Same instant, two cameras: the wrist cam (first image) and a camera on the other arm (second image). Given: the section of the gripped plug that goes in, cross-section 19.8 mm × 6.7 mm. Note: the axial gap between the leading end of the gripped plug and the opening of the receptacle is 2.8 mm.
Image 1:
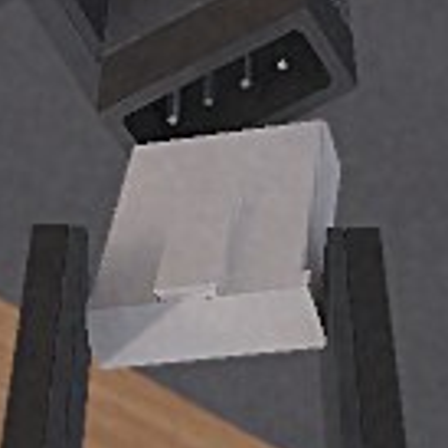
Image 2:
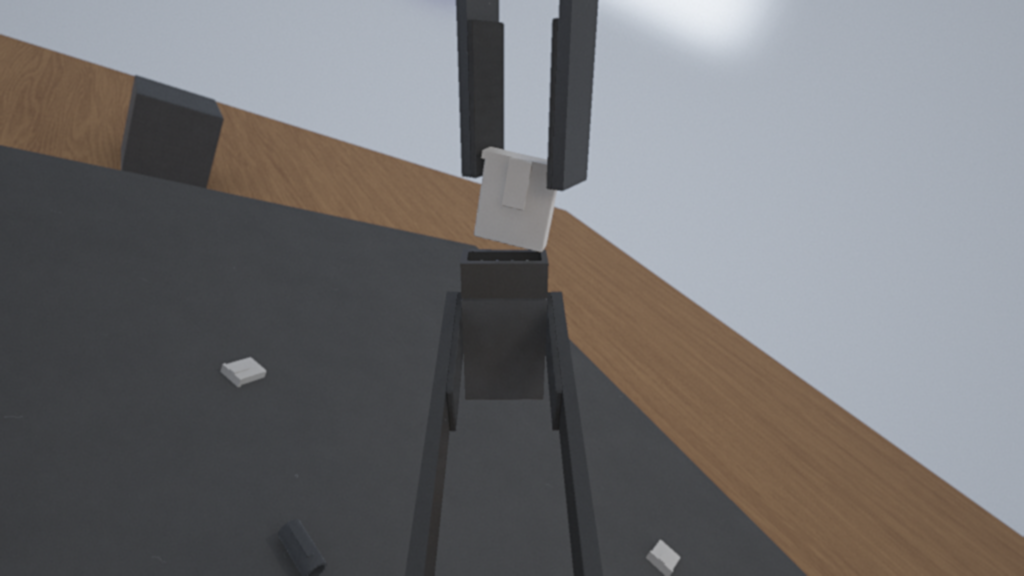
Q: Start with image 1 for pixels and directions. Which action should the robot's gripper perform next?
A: Tilt the gripped plug's back end 8 degrees right and 5 degrees toward the camera, pivoting on its leading end. Twist it 15 degrees counterclockwise, as seen from its back end. Move the gripped plug 1.0 mm left and 4.8 mm toward the camera. Then slide it straight in.
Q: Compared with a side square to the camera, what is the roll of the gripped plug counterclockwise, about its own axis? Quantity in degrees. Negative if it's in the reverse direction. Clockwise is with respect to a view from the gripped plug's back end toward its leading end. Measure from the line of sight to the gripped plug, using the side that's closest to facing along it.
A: 25
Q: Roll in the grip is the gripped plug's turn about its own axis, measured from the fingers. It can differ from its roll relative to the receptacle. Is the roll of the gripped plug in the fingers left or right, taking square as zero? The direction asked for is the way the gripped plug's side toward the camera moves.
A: Left
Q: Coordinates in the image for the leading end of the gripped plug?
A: (236, 157)
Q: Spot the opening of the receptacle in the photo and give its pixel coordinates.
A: (226, 101)
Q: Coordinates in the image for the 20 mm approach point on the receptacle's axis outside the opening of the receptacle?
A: (226, 224)
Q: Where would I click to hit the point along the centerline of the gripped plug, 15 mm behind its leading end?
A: (215, 261)
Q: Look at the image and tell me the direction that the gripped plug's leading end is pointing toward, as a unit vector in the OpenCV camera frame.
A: [0.13, -0.64, 0.76]
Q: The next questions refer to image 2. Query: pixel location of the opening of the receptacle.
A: (504, 256)
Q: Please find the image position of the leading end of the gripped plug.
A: (510, 240)
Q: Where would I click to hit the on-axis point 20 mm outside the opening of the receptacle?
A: (504, 184)
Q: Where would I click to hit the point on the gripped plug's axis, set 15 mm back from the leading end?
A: (519, 189)
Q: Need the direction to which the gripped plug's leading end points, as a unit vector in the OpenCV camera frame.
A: [-0.17, 0.90, 0.40]
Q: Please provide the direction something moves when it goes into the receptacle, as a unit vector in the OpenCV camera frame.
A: [-0.01, 0.91, 0.41]
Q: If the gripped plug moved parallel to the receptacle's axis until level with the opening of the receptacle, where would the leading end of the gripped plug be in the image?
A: (510, 250)
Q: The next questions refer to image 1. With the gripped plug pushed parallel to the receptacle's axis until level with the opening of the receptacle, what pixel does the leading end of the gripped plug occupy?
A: (236, 141)
